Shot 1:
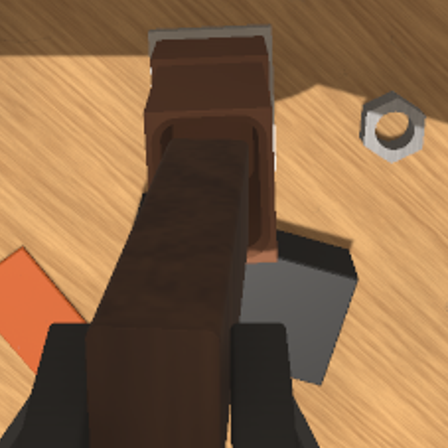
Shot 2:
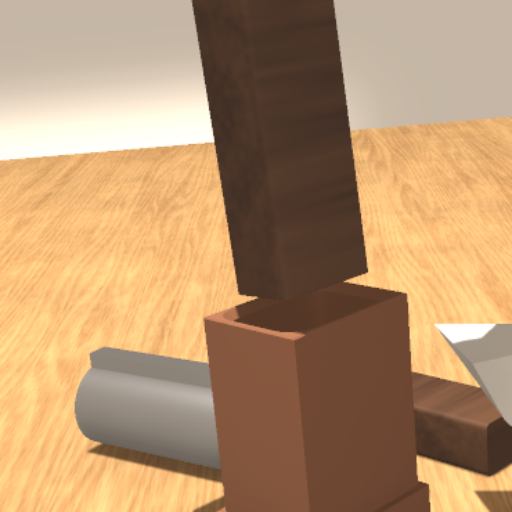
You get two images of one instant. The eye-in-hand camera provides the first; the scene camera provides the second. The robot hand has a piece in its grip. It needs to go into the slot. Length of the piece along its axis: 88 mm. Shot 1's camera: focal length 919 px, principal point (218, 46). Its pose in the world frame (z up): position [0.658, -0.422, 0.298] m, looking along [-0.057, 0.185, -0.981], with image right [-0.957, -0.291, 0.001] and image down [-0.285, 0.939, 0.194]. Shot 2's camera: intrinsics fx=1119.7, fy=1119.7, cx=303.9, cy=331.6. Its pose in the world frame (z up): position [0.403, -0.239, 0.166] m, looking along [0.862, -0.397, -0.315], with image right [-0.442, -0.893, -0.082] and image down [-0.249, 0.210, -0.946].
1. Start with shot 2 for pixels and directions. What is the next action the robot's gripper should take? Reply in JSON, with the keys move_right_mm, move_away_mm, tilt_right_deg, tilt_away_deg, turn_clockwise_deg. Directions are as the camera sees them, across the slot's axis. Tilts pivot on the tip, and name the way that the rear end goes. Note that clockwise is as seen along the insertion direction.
{"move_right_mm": 0.1, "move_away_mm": -0.8, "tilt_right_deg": 3, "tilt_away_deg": -3, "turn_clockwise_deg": -3}
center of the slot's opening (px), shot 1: (211, 189)
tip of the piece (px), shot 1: (208, 195)
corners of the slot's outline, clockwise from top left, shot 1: (158, 126), (258, 122), (262, 250), (166, 254)
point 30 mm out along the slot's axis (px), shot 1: (210, 239)
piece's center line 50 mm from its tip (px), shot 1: (184, 293)
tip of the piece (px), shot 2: (303, 282)
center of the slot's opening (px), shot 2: (306, 304)
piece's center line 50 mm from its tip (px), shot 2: (273, 71)
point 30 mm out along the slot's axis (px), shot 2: (295, 181)
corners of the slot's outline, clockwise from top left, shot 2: (223, 315), (316, 281), (387, 294), (294, 331)
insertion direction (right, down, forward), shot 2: [0.08, 0.95, 0.31]
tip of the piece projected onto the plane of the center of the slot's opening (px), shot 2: (305, 303)
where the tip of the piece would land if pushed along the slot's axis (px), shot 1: (208, 187)
